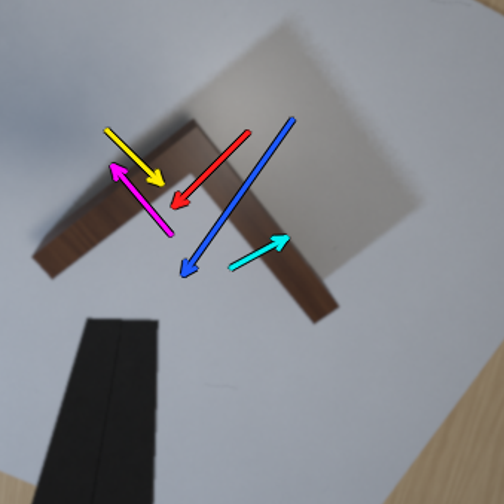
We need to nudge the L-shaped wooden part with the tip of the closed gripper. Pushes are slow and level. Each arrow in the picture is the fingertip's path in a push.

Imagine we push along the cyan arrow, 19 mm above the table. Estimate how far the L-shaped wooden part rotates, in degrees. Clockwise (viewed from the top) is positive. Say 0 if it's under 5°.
-19
